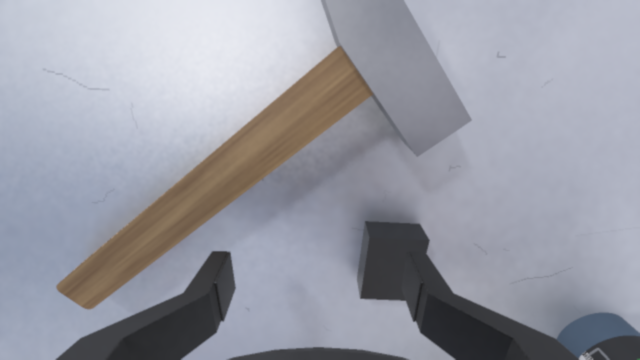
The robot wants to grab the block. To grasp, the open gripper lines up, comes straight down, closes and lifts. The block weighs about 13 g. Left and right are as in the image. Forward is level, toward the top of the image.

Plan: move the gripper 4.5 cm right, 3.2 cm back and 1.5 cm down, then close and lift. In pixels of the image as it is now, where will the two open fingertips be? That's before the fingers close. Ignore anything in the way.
(344, 301) and (481, 301)

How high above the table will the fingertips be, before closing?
2.1 cm

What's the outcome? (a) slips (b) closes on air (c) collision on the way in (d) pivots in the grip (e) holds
b

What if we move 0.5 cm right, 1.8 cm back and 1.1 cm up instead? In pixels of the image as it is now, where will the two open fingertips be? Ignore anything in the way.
(244, 330) and (419, 330)

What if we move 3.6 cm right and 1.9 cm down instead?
(327, 240) and (473, 240)

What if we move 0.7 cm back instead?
(235, 284) and (401, 284)

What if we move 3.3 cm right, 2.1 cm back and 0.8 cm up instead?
(320, 329) and (489, 329)

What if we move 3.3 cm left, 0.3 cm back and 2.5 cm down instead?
(178, 237) and (318, 237)

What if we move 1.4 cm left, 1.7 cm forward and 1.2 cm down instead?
(200, 215) and (365, 216)
